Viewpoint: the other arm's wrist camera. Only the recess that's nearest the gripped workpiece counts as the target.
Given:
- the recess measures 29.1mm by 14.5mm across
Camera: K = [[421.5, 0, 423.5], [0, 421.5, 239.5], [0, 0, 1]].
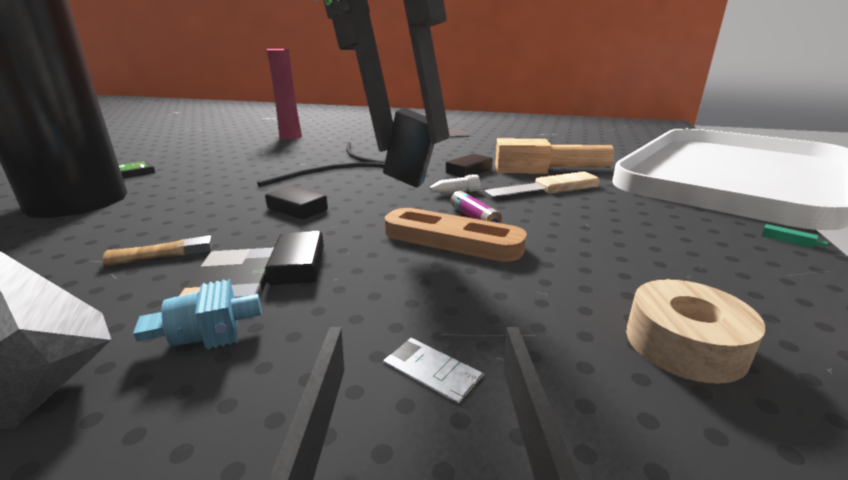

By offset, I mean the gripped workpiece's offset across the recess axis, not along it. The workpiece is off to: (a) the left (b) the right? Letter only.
a
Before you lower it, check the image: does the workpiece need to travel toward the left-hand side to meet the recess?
No
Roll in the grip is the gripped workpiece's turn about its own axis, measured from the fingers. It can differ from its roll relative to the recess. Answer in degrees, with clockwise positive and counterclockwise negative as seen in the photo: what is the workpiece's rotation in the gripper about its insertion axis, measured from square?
-6.1°
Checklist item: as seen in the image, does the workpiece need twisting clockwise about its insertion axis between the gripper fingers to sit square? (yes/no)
Yes
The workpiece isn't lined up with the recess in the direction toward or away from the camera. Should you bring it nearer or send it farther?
Nearer
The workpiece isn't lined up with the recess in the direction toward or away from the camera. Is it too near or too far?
Too far
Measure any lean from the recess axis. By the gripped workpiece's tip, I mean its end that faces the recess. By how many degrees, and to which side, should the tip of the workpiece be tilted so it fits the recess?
14.1° to the right
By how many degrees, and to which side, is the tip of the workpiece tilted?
14.1° to the left
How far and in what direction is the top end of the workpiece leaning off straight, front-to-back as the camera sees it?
10.8° toward the camera
